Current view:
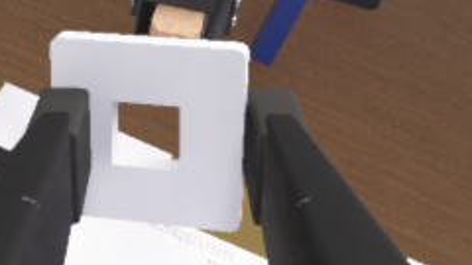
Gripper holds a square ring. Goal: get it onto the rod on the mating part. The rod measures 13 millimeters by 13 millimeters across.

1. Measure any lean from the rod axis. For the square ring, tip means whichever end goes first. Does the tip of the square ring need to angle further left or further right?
Further left
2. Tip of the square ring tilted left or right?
Right
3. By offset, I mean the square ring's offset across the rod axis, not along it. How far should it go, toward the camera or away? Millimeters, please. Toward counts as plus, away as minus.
+8.5 mm
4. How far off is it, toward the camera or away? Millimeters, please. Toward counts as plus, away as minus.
-8.5 mm
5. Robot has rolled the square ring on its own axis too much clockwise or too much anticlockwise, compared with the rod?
anticlockwise
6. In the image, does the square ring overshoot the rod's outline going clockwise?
No.
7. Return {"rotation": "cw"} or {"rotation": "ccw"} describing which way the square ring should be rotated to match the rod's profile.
{"rotation": "cw"}
